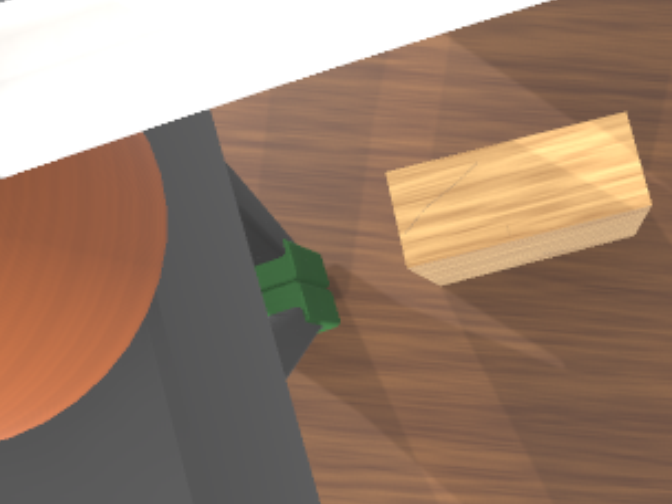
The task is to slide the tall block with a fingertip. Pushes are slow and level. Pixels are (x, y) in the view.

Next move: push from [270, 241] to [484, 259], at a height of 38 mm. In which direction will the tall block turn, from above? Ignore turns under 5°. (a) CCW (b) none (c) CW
a
